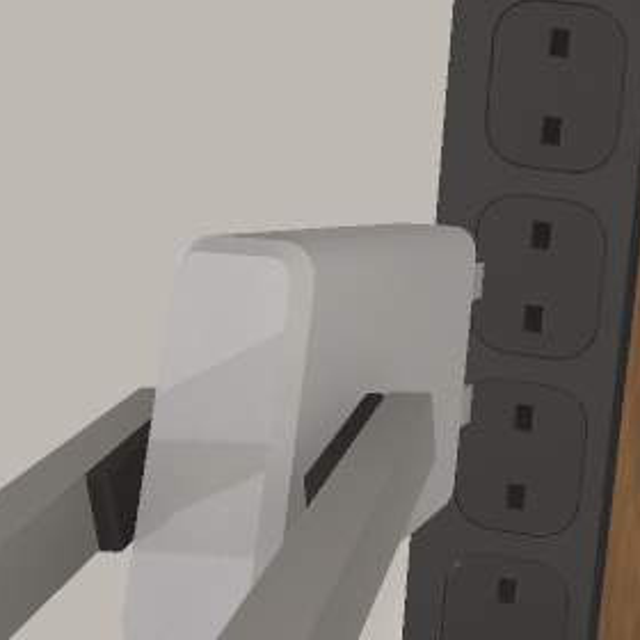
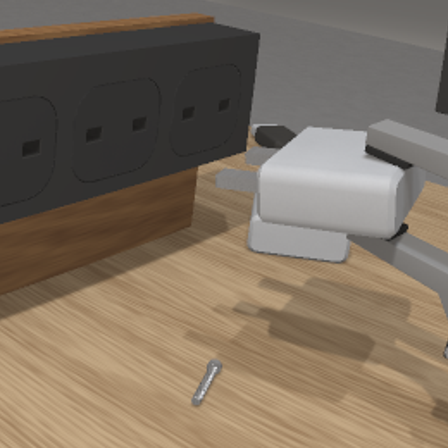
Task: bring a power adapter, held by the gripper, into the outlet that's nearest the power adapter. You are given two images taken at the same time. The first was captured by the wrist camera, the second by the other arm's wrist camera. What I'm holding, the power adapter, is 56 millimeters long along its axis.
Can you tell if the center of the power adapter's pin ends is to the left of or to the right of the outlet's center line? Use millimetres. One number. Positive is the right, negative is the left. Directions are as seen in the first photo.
0.6
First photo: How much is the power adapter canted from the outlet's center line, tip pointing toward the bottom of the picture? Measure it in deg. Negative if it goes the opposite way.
13
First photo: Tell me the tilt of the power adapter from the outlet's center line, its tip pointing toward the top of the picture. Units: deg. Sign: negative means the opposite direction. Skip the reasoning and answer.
-13
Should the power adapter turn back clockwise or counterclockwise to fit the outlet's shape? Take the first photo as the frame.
clockwise
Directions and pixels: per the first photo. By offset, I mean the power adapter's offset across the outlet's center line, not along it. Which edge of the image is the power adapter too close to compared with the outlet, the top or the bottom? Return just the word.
top
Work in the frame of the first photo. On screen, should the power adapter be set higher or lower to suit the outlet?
lower
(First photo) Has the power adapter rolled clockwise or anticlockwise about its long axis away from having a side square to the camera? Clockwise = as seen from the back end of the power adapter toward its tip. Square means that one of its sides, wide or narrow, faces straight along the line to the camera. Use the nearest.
clockwise
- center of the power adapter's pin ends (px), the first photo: (468, 339)
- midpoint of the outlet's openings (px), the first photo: (537, 277)
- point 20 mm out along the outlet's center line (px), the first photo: (511, 308)
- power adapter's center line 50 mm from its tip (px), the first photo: (250, 431)
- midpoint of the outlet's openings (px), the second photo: (118, 129)
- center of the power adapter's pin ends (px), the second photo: (234, 166)
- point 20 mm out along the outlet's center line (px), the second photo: (162, 145)
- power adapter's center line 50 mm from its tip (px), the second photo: (392, 183)
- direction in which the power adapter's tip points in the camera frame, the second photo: [-0.85, -0.05, 0.53]
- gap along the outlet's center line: 45.7 mm
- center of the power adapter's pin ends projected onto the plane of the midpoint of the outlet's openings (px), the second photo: (126, 128)
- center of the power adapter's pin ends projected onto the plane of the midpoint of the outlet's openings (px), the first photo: (539, 260)
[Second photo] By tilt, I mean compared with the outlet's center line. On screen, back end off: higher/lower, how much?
Higher, 12°
